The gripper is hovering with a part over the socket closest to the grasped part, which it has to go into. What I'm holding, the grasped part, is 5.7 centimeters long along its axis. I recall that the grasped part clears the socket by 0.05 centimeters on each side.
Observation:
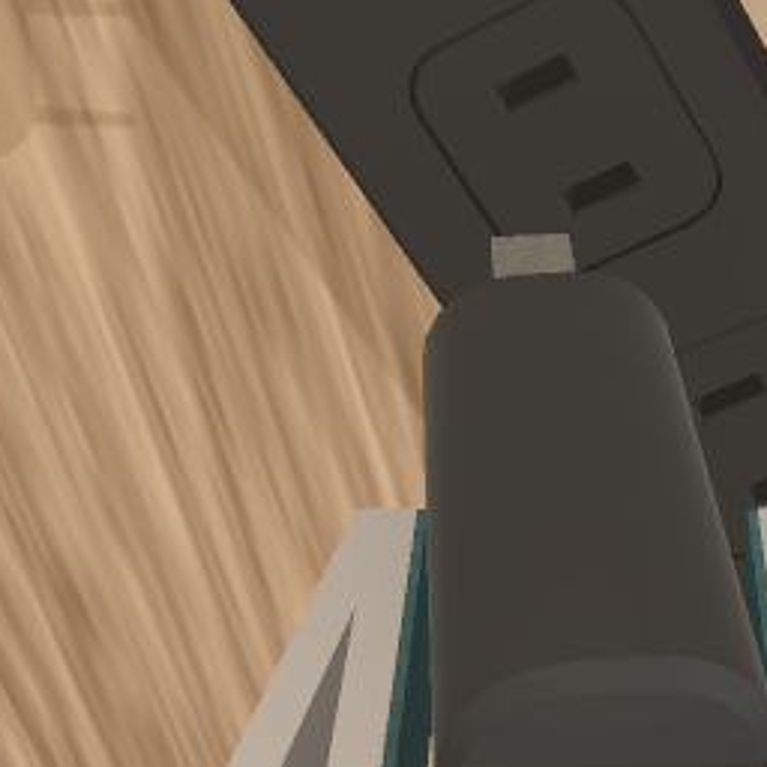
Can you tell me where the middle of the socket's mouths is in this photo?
[567, 137]
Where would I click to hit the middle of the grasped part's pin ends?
[530, 308]
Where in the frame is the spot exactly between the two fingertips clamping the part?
[587, 595]
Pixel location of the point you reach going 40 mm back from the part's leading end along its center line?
[579, 645]
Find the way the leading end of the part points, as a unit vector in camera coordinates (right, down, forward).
[-0.11, -0.39, 0.91]
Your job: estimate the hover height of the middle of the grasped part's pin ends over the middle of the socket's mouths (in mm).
22.0 mm
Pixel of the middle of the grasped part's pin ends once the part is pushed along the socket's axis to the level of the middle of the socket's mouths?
[537, 176]
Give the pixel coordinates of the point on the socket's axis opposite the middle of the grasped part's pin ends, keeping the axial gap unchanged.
[565, 265]
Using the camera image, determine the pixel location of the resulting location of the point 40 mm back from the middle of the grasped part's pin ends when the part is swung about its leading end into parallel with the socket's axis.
[511, 676]
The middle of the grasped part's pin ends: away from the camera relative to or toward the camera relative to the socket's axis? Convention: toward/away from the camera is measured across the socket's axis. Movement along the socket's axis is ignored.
away
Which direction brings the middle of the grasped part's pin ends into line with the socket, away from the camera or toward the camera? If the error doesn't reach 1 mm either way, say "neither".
toward
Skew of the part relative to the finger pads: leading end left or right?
left
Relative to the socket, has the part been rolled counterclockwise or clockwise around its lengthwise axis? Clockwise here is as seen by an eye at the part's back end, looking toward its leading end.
clockwise
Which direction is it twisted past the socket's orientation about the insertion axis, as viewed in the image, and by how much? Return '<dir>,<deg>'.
clockwise,28
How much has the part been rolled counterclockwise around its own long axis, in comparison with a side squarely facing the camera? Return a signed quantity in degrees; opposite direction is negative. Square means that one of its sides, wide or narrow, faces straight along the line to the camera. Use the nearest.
-6
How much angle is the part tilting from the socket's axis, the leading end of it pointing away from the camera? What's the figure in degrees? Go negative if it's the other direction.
3
